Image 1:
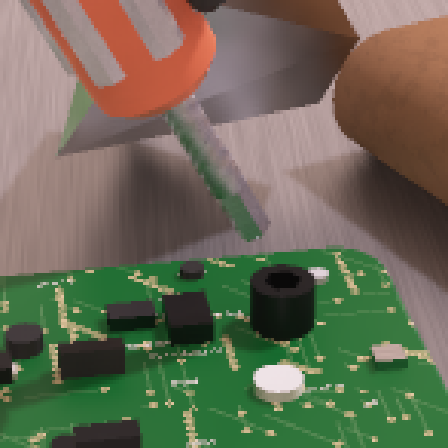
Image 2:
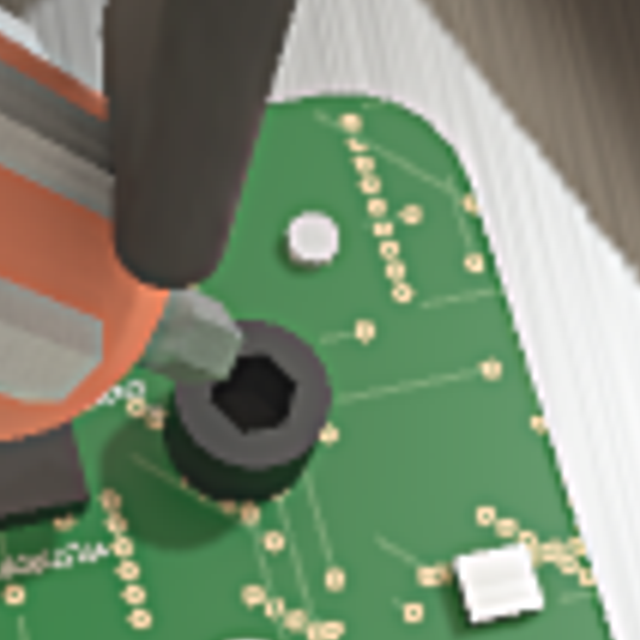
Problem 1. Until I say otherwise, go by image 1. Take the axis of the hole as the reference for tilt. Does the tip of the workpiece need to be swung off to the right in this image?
No.
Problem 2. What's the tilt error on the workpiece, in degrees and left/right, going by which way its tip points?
26° right
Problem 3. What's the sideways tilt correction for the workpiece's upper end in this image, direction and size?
Right, 26°
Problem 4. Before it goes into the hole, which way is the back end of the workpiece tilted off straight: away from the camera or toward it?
The back end is tilted 12° toward the camera.
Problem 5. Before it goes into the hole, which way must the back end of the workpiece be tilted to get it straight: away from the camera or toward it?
The back end must be tilted 12° away from the camera.
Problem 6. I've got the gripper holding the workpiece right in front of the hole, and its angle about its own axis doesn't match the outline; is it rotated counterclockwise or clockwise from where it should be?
It's rotated 11° clockwise from where it should be.
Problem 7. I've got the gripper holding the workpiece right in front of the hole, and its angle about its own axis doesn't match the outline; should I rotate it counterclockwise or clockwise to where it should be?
Rotate it 11° counterclockwise.
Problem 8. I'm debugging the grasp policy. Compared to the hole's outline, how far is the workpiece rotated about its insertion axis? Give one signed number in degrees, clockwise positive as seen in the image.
11°
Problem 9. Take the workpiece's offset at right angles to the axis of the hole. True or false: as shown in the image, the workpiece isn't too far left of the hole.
False
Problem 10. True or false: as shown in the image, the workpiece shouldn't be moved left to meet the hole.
True
